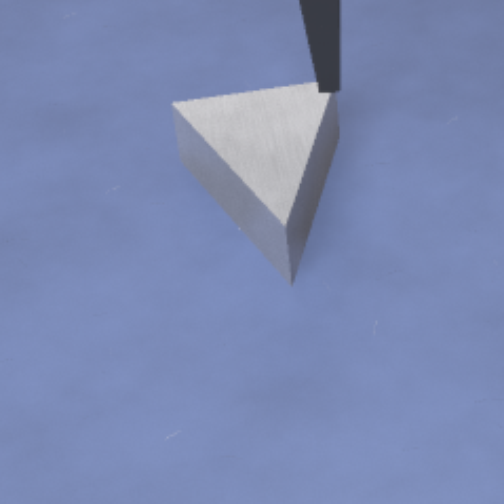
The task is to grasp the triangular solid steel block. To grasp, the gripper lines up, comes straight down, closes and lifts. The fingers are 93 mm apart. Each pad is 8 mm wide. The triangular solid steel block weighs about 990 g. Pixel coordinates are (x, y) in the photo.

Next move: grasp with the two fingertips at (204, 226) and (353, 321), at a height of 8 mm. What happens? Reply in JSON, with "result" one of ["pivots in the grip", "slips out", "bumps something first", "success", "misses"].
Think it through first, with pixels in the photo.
Way in: clear.
The fingers overlap it by 25 mm from their tips.
They meet a corner or a slope.
That's too steep for friction to hold.
Answer: {"result": "slips out"}
